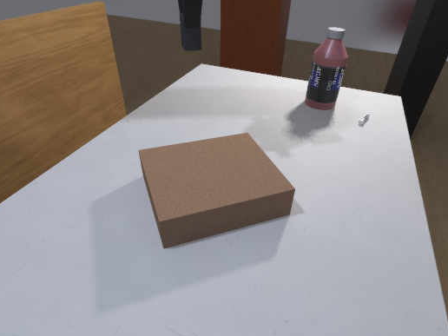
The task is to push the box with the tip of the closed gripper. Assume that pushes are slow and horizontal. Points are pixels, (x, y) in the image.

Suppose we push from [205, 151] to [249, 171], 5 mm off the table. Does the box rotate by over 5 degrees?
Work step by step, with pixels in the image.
In the image, it goes mostly right.
The center of mass is at [212, 181]. Projected to the push's height, it's at [212, 191].
The push's line passes above the center of mass.
Pushing right, above the center of mass, turns it clockwise.
Answer: Yes.
